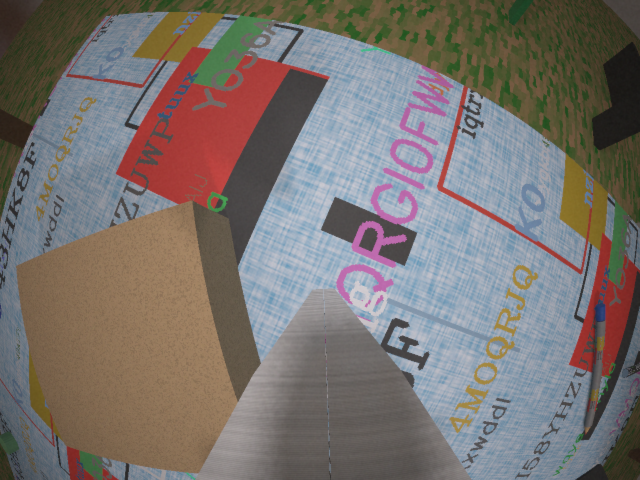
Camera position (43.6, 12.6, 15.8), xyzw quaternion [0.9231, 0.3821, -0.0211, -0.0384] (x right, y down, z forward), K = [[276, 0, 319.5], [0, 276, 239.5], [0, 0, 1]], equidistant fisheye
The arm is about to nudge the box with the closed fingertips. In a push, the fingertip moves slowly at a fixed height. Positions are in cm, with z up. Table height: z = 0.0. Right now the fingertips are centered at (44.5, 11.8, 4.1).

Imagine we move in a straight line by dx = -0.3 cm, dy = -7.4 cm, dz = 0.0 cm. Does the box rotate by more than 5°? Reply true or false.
true
